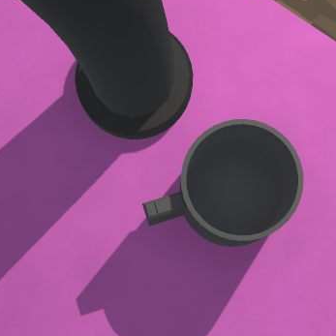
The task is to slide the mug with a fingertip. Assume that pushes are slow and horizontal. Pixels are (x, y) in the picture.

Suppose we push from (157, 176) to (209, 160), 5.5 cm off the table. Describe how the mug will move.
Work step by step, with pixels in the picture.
In the picture, it goes mostly right.
The center of mass is at (228, 190).
The push's line passes above the center of mass.
Pushing right, above the center of mass, turns it clockwise.
Answer: It slides, and turns clockwise by about 20° (seen from above).
